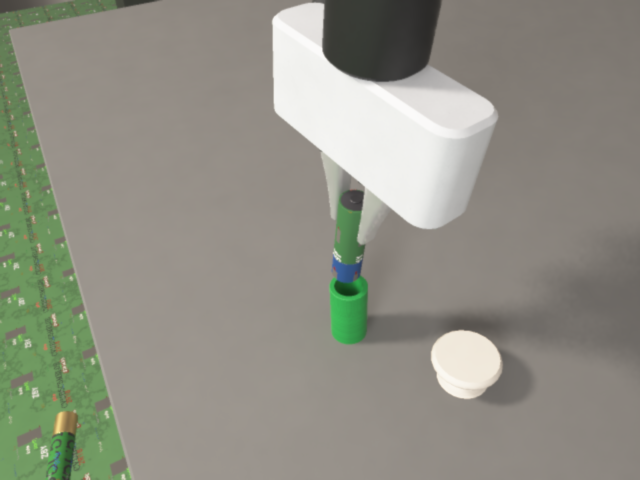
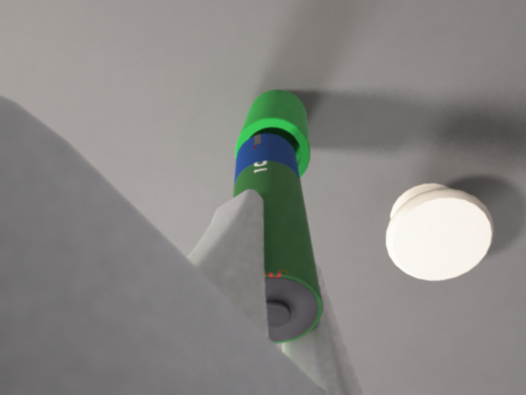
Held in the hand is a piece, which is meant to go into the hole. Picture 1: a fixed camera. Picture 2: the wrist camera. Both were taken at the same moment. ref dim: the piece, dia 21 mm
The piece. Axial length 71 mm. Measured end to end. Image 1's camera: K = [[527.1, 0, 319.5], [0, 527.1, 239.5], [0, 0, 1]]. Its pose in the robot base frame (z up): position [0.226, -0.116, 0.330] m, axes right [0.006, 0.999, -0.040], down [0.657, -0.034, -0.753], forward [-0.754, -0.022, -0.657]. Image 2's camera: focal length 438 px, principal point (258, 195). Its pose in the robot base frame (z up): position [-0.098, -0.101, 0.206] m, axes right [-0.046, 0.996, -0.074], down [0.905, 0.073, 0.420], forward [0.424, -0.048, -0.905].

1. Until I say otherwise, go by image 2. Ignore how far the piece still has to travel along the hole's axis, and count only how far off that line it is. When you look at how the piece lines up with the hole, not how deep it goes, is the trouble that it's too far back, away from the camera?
No

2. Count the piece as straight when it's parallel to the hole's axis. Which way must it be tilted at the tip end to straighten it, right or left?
right

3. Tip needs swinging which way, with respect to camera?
Away from the camera.

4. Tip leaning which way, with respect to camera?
Toward the camera.
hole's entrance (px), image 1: (348, 285)
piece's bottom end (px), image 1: (346, 271)
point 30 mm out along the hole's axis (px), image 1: (348, 255)
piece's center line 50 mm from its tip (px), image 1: (352, 222)
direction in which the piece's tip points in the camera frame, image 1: [-0.05, 0.68, 0.73]
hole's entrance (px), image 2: (272, 154)
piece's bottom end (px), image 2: (266, 161)
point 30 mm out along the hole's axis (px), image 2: (268, 187)
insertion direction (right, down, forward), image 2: [0.07, -0.42, 0.90]
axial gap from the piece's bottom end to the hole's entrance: 13 mm
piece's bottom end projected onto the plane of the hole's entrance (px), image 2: (268, 149)
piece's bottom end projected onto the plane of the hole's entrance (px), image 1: (346, 283)

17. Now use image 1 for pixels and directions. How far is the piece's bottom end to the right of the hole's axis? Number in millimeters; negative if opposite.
-2

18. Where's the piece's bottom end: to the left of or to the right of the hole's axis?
left

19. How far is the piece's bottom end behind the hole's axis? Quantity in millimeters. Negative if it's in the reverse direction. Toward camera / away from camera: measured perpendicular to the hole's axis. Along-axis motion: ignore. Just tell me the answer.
2
